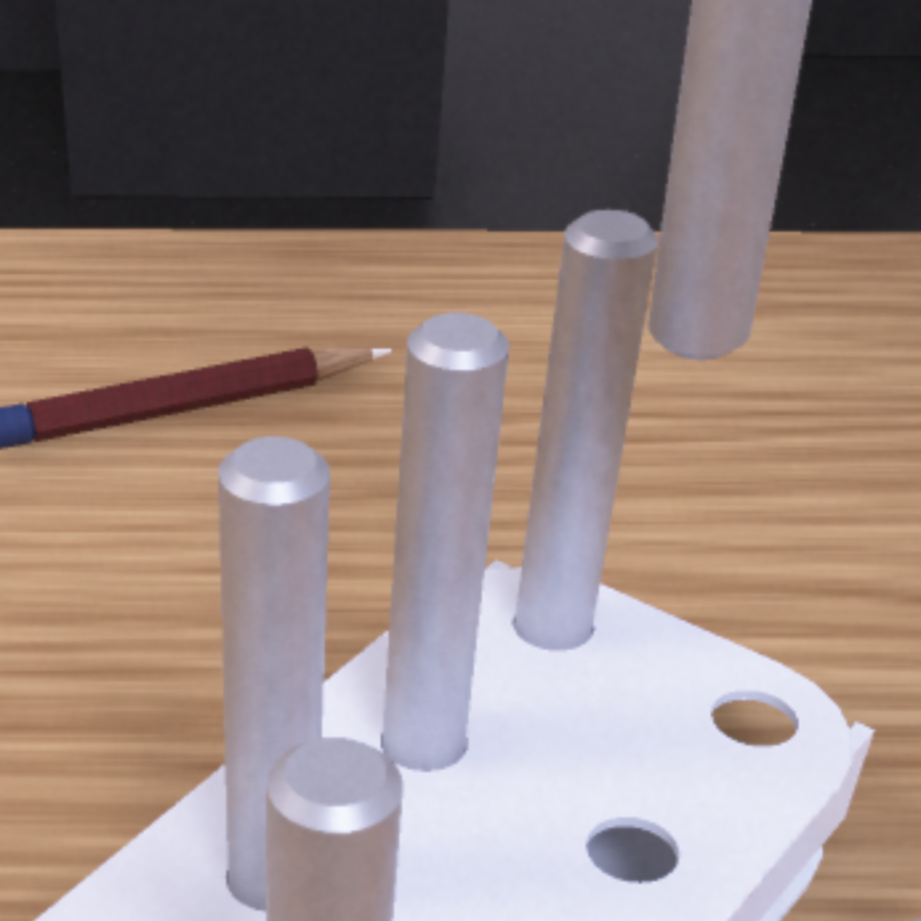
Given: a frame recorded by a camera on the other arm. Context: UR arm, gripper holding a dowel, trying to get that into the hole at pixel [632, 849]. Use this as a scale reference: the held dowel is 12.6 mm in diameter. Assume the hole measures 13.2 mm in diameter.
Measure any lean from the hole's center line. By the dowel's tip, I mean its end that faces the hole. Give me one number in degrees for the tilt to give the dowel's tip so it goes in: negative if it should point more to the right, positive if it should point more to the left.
+2°

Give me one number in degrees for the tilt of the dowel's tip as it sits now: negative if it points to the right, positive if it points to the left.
-2°

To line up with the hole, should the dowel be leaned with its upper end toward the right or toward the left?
Its upper end should be leaned toward the right.

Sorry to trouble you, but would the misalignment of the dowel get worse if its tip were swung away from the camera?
Yes

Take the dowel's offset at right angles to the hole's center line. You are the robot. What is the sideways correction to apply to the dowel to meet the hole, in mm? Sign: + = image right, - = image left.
+5 mm

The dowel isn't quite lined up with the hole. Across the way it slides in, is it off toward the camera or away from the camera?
away

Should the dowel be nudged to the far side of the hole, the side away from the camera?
No
